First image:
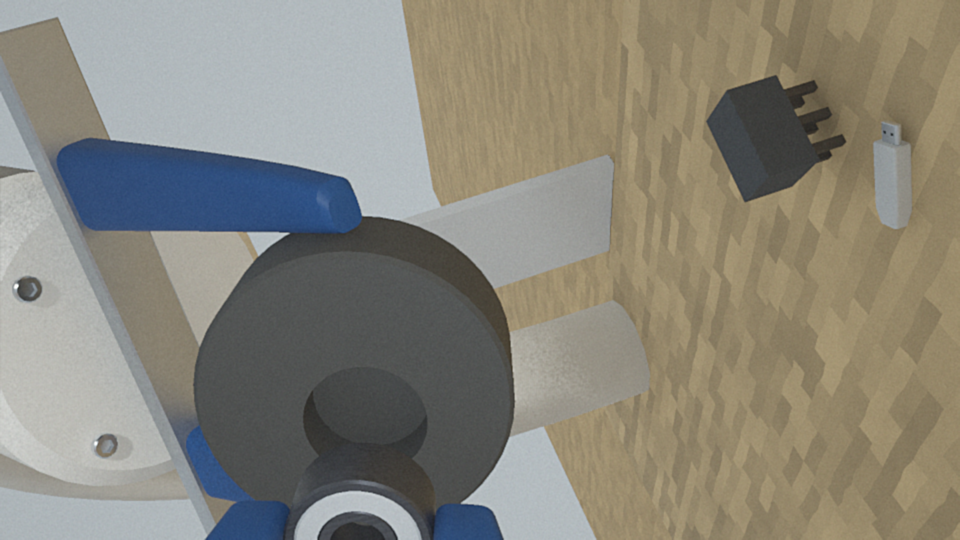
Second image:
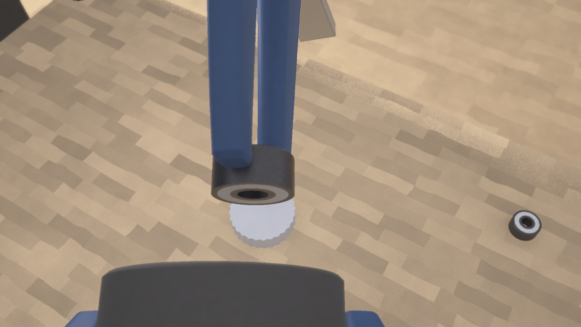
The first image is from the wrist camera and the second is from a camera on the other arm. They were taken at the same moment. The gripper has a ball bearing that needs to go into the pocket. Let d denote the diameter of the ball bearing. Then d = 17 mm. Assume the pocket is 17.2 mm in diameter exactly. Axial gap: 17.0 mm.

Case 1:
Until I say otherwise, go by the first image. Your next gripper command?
Shift the ball bearing 2 mm left and 1 mm closer to the camera. Then guide it straight in.
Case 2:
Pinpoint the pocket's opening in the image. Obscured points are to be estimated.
(365, 422)
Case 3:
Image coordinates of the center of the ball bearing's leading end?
(366, 503)
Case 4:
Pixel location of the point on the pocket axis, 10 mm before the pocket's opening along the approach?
(356, 463)
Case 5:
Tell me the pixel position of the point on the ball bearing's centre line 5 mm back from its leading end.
(361, 529)
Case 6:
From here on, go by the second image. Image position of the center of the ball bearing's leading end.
(253, 194)
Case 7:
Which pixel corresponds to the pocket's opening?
(242, 278)
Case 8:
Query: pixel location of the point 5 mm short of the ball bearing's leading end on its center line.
(253, 171)
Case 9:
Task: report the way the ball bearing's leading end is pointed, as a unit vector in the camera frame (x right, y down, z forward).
[0.00, 0.94, -0.33]
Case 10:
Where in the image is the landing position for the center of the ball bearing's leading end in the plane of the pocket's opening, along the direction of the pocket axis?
(250, 280)
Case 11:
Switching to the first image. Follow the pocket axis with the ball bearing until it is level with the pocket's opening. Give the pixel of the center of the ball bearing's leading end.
(380, 428)
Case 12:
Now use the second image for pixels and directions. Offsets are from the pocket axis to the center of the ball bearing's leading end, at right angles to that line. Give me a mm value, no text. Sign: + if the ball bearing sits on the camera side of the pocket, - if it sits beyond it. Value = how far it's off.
-2
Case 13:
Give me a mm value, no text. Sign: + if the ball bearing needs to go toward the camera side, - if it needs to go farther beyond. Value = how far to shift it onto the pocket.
2
